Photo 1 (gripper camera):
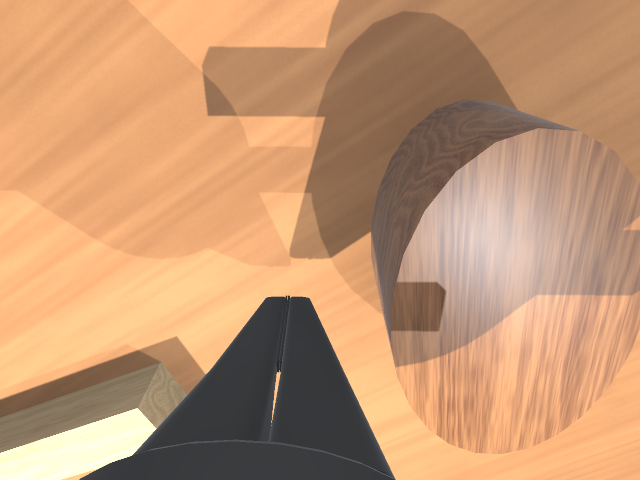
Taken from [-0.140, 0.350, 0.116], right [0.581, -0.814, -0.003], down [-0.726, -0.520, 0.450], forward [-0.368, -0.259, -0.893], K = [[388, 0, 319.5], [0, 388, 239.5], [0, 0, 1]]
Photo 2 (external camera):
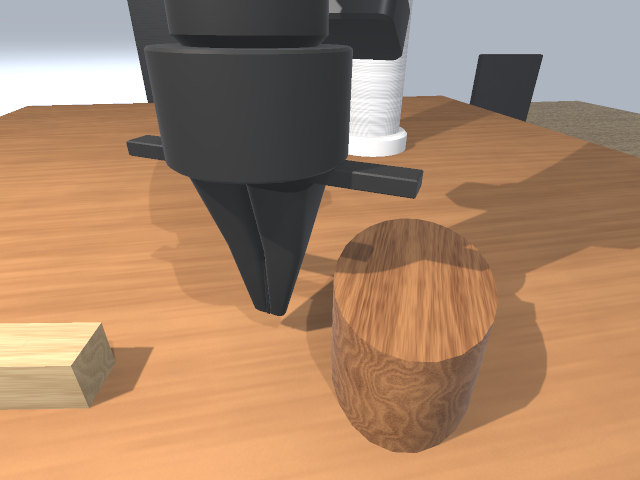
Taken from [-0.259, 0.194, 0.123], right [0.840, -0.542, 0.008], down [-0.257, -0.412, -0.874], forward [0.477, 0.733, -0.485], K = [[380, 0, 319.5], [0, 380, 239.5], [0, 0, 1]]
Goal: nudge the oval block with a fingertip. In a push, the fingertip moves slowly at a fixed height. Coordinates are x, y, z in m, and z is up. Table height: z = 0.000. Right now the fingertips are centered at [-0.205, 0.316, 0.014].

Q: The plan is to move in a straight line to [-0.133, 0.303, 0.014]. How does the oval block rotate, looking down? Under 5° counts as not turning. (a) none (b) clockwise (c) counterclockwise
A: b

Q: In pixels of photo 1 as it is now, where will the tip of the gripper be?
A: [483, 139]

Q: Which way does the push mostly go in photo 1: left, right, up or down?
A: right

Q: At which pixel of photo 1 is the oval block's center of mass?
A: [482, 280]

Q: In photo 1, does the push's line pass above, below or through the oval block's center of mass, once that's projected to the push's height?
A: Above it
